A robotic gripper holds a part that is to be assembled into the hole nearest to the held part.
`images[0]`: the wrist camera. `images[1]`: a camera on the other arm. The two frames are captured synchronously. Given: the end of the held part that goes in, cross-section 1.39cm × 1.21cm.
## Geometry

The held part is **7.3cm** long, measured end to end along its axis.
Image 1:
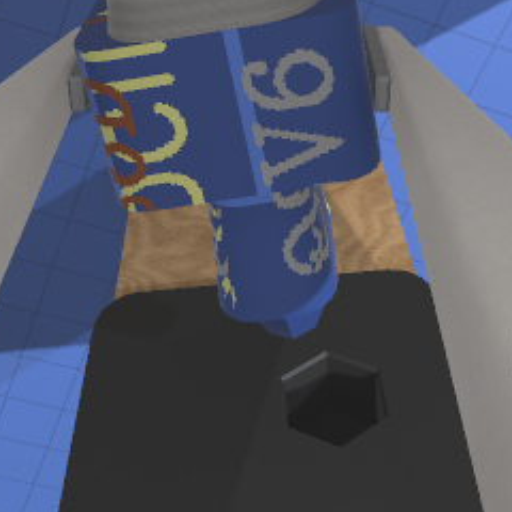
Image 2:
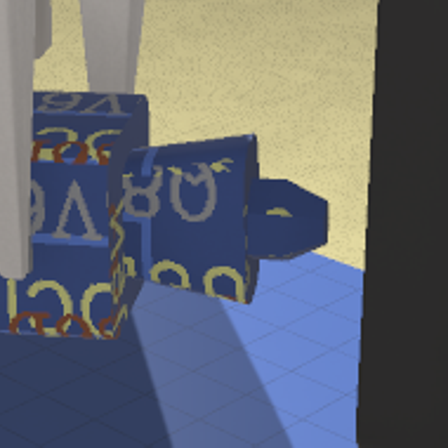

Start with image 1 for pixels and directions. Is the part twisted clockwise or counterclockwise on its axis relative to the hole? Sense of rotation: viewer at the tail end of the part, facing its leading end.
clockwise

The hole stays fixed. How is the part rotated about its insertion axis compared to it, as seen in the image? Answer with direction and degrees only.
clockwise 2.9 degrees

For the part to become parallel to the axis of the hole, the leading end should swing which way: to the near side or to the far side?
far side

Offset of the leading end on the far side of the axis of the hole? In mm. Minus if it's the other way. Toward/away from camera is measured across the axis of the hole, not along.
2.9

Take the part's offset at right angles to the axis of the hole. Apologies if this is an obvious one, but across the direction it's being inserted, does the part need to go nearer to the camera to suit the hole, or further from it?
nearer
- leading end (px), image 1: [292, 320]
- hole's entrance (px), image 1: [333, 396]
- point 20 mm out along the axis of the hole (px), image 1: [327, 290]
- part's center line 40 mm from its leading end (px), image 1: [239, 73]
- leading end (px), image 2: [326, 222]
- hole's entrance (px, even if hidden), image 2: [408, 203]
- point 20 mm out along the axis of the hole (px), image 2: [288, 186]
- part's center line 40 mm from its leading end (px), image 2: [84, 210]
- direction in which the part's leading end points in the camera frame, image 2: [0.99, 0.01, -0.16]
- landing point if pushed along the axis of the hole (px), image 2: [401, 232]
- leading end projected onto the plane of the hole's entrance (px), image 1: [297, 382]

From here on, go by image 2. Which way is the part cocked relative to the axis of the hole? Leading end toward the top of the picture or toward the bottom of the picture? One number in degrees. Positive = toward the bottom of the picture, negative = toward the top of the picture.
-5.1
